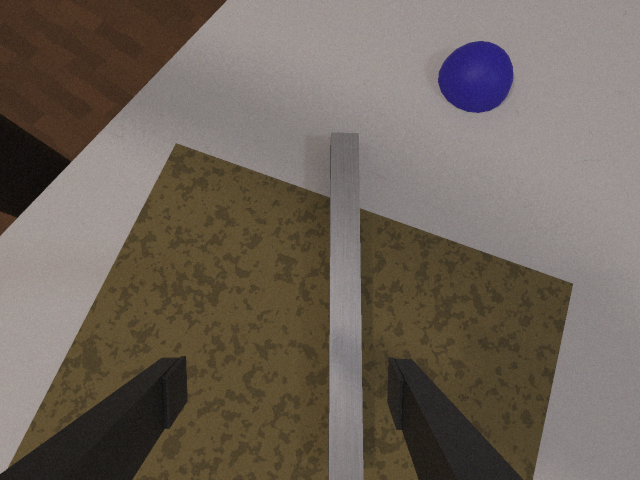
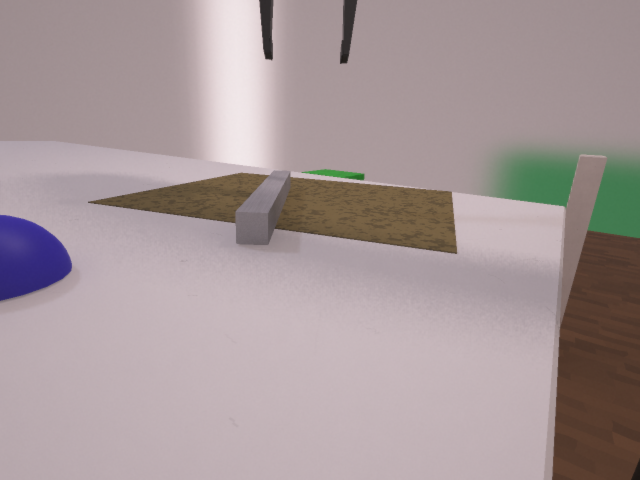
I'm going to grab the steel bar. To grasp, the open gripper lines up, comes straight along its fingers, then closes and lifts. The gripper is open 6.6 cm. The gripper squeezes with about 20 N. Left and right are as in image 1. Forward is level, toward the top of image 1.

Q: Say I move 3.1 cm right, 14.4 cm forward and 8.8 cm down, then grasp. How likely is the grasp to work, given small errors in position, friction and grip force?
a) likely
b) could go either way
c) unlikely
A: c

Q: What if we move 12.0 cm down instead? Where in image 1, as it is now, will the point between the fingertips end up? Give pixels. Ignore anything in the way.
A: (302, 353)

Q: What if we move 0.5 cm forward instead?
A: (287, 362)
